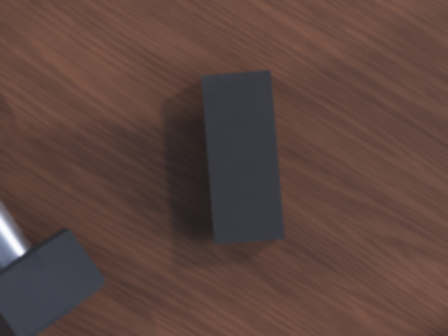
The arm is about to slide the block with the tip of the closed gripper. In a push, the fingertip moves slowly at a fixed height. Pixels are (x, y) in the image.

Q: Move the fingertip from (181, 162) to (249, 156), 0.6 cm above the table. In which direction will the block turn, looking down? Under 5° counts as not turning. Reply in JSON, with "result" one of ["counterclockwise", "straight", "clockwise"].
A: {"result": "straight"}
